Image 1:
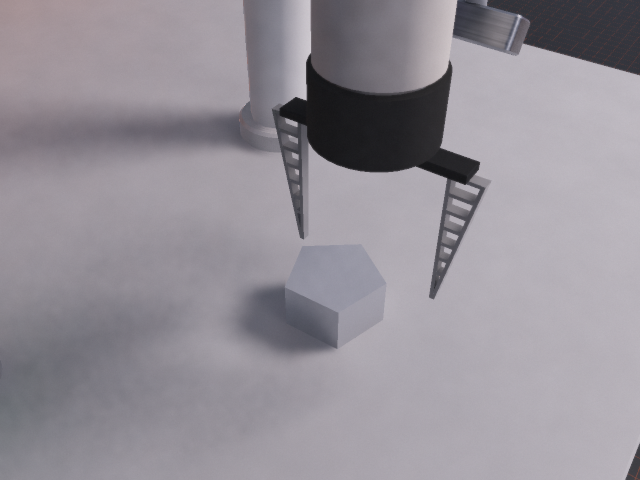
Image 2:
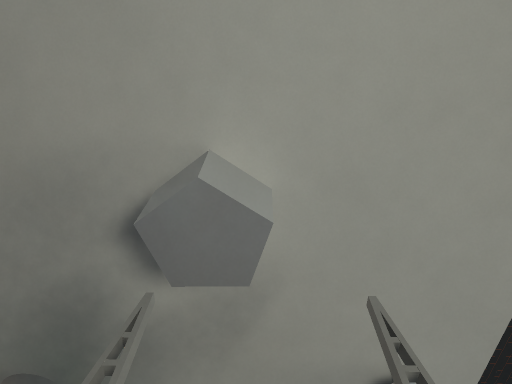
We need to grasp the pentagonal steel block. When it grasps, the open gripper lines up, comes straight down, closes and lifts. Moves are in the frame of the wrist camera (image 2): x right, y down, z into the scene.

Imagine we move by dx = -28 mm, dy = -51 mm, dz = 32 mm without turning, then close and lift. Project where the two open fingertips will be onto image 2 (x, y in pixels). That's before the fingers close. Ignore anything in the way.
(122, 187) and (296, 189)

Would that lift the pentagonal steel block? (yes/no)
no
